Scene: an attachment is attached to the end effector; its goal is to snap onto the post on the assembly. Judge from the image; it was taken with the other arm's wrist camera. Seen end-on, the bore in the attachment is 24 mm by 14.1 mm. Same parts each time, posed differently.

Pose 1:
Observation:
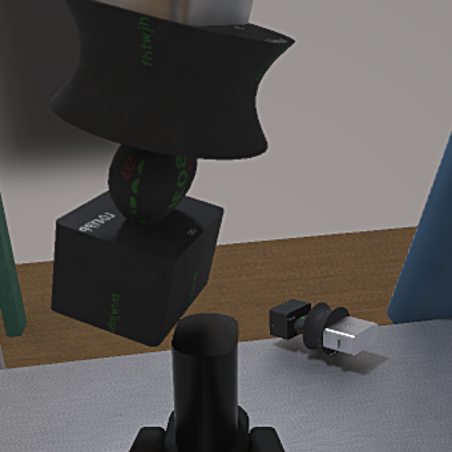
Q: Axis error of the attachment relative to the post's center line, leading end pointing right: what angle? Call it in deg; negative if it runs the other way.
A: -12
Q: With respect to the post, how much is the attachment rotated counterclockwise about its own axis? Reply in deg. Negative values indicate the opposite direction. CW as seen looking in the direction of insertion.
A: -14

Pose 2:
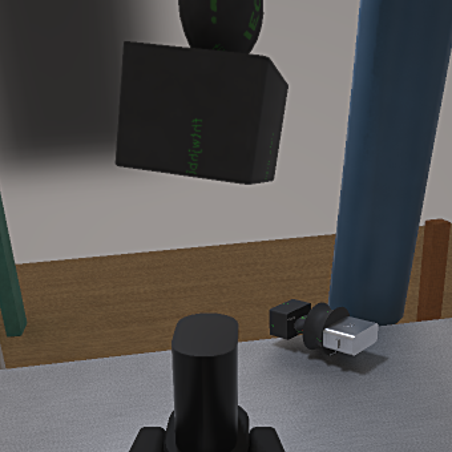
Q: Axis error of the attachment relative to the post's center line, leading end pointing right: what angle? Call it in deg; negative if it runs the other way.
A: -8
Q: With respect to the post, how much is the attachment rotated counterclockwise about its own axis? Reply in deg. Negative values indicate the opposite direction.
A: -10

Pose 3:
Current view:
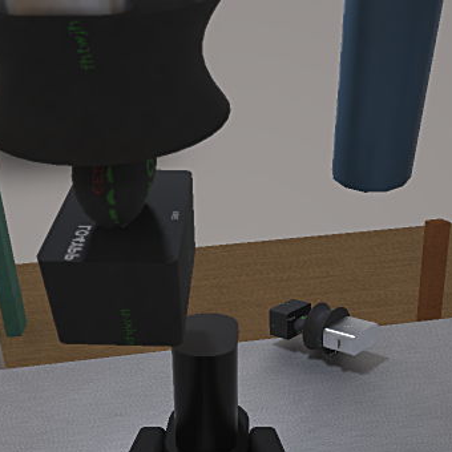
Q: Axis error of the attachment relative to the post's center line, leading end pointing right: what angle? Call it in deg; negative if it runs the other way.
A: 2
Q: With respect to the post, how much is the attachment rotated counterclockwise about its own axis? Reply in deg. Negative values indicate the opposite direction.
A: 0

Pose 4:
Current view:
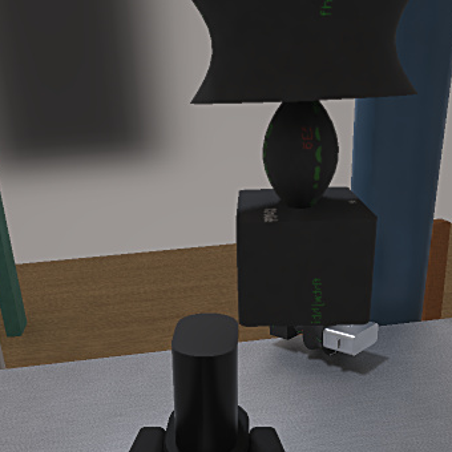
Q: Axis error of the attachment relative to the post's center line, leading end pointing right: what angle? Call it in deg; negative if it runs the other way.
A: 2
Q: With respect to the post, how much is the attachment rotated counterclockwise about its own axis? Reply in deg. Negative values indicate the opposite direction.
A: 0

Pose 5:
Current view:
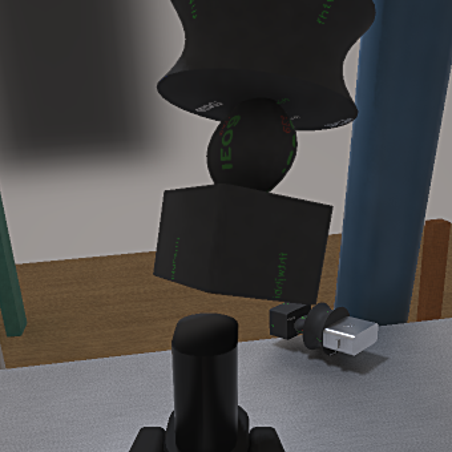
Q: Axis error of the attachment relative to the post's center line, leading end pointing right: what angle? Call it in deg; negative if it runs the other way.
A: -9
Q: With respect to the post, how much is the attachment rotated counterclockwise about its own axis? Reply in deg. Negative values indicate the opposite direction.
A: 26

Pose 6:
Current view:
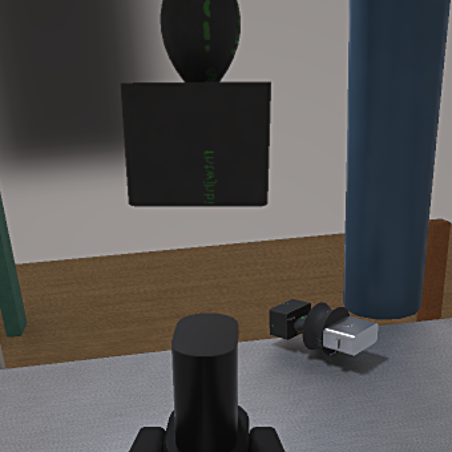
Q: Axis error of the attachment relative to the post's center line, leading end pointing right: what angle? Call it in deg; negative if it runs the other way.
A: 0
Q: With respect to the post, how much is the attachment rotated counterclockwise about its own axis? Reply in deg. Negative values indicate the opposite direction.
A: 0

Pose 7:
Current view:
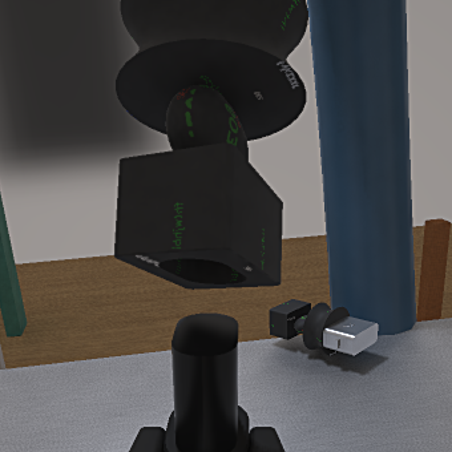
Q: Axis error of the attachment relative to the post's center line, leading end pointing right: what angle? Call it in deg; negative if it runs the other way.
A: -3
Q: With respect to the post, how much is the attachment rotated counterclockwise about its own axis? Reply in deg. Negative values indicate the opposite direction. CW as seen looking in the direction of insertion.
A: -20

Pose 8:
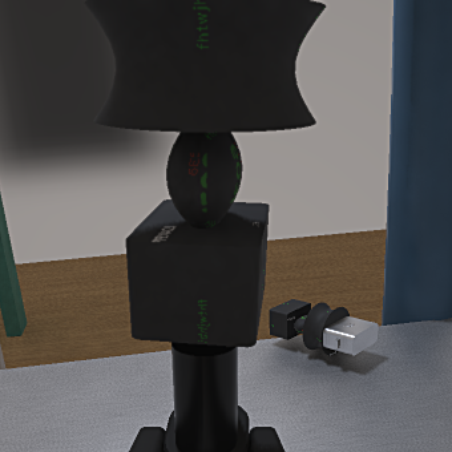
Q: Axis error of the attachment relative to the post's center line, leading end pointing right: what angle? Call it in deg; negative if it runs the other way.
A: -1
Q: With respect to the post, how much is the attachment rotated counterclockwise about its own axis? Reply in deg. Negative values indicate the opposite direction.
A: -5
